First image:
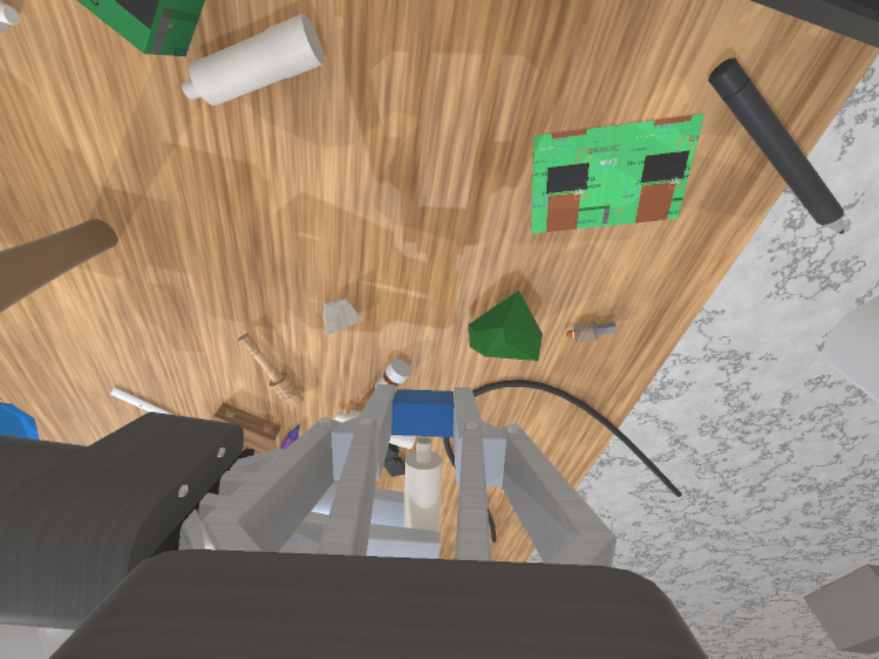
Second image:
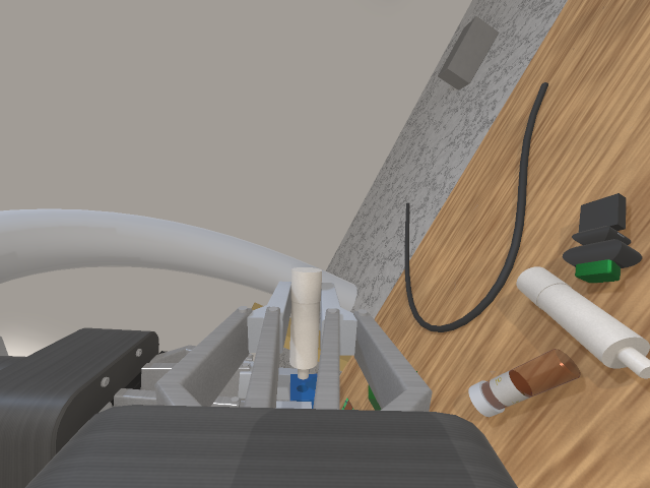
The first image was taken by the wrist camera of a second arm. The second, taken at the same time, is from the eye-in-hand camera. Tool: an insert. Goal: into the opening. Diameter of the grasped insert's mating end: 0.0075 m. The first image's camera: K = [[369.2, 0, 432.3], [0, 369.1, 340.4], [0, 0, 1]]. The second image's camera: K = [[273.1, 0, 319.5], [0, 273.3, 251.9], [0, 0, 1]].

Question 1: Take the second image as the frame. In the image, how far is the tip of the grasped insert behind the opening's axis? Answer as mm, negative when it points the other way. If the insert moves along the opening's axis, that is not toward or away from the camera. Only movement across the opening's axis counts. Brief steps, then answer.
The second image: tip at (303, 376), opening at (302, 388)
The first image: tip at (424, 440), opening at (417, 428)
Let g be the gap along the axis, d the offset away from the second image's camera, and s the offset to the right in the second image
s ≈ 0.0 mm
In the second image it looks 7.2 mm out along the axis: 0.84 g + 0.54 d = 7.2
In the first image it looks 3.6 mm across the axis (right is positive): 1.0 d - 0.01 s = 3.6
Solving: g = 6.3 mm, d = 3.6 mm
So: 3.6
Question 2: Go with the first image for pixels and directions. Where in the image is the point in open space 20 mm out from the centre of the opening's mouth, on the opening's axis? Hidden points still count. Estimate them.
(416, 466)
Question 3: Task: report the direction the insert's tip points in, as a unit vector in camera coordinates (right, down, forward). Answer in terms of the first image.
[0.03, -0.98, -0.20]
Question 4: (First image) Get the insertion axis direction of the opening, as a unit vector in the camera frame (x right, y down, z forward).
[0.03, -0.98, -0.20]
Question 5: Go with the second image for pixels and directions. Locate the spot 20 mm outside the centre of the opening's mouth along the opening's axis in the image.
(303, 359)
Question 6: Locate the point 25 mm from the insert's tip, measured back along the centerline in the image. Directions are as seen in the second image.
(304, 340)
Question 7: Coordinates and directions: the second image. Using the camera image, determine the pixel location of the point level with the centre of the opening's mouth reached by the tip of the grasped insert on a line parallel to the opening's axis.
(302, 385)
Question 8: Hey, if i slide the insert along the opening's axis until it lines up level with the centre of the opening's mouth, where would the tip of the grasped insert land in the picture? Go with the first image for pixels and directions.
(424, 428)
